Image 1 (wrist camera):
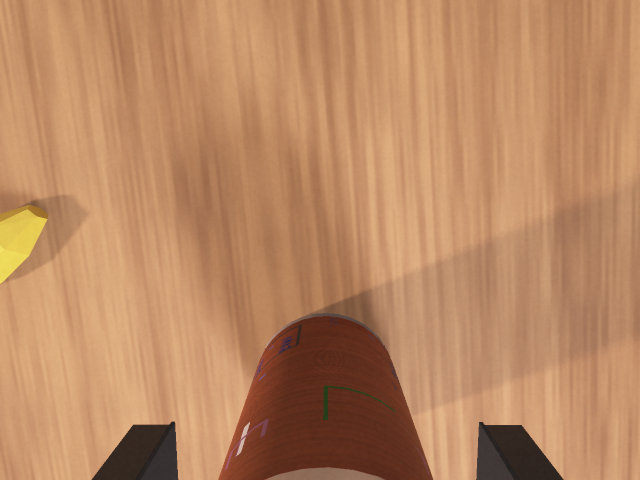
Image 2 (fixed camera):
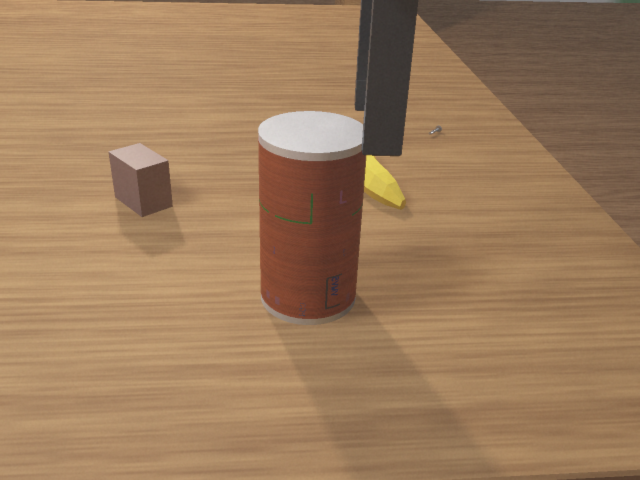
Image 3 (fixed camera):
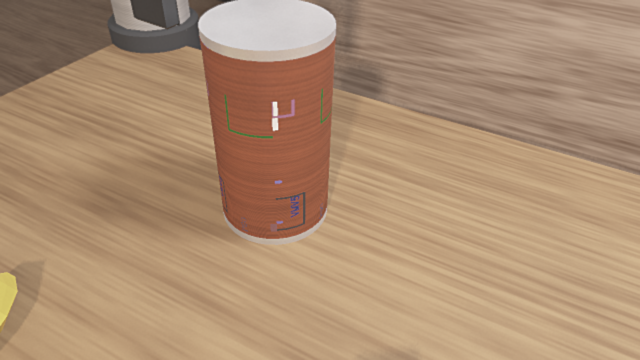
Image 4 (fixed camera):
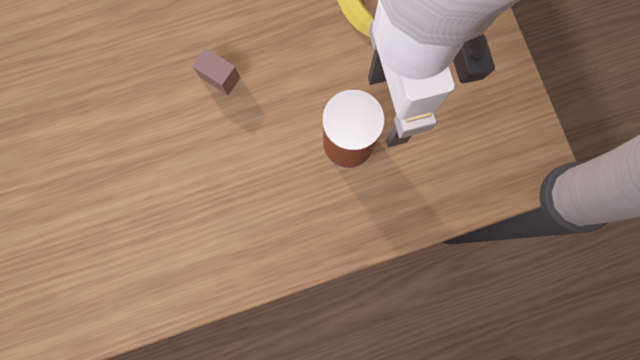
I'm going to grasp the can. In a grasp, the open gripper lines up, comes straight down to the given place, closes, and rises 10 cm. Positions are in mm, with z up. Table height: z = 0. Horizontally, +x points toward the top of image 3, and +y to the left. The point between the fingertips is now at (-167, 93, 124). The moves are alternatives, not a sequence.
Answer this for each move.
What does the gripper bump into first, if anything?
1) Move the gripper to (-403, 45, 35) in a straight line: The can
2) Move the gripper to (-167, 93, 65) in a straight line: Nothing
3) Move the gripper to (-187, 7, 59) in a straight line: The can
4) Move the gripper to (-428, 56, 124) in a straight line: Nothing
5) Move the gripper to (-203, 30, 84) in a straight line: The can
